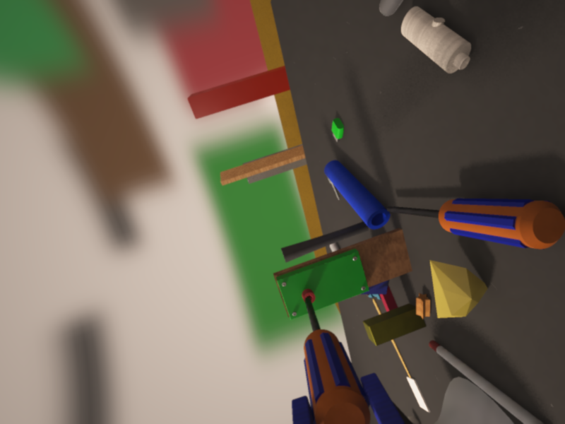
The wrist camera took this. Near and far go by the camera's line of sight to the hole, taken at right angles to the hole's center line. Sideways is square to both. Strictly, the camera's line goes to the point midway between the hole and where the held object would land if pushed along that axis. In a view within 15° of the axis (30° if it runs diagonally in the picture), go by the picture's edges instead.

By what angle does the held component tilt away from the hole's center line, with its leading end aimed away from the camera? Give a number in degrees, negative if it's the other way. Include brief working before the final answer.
If it were straight, the held component would be seen about 31° from end-on
It's seen about 19° from end-on
Its rear end leans 31 - 19 = 12° nearer to the camera, so its leading end points further from the camera
Answer: 12
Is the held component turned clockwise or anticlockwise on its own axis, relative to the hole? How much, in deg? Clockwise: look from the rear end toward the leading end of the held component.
Hard to tell from this view: probably between 25° clockwise and 18° anticlockwise. I'd look again from closer, or from another side.
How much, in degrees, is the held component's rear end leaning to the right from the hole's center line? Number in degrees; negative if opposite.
-2
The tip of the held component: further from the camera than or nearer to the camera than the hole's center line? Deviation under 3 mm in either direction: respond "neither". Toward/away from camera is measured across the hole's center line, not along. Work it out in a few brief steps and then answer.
Leading end at (307, 299), hole at (309, 298)
Gap along the axis ≈ 7.2 mm
Pushed straight in, it lands at (305, 295)
Its miss has a component of 3.7 px nearer to the camera
Scale that way ≈ 0.97 px/mm
Offset = 3.7 / 0.97 = 3.8 mm
Answer: Nearer
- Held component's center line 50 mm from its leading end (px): (314, 322)
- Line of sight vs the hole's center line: 31°
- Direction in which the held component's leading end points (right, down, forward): [0.00, 0.02, 1.00]
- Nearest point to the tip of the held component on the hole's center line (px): (311, 302)
